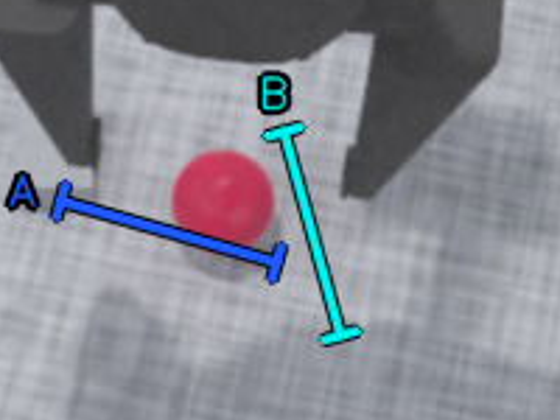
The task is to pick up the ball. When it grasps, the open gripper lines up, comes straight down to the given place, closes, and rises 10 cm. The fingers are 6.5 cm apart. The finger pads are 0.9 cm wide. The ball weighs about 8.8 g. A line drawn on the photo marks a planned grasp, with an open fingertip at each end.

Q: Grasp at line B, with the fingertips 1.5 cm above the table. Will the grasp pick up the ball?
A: No
